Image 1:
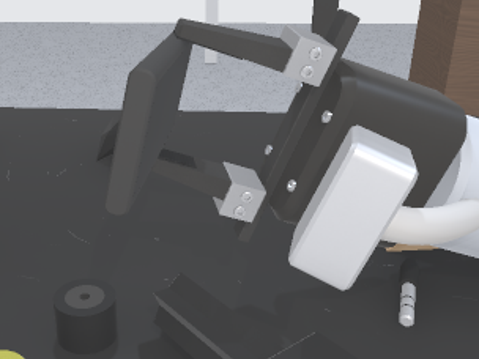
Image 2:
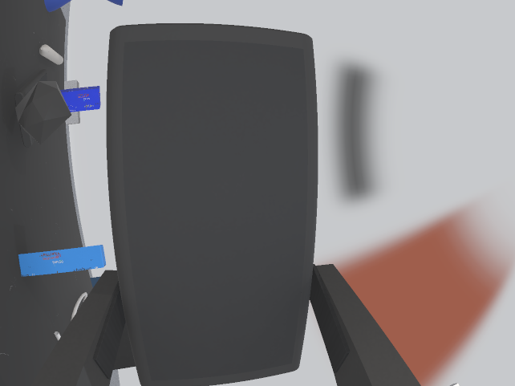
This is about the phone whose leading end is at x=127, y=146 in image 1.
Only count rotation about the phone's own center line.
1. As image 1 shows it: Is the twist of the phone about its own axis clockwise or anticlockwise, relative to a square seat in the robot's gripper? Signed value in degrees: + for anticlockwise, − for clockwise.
9
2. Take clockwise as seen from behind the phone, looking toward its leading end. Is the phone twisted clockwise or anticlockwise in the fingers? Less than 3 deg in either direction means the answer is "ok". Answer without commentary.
Clockwise
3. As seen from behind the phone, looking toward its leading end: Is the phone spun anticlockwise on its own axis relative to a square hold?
No
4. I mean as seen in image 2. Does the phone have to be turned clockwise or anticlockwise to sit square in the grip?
Anticlockwise
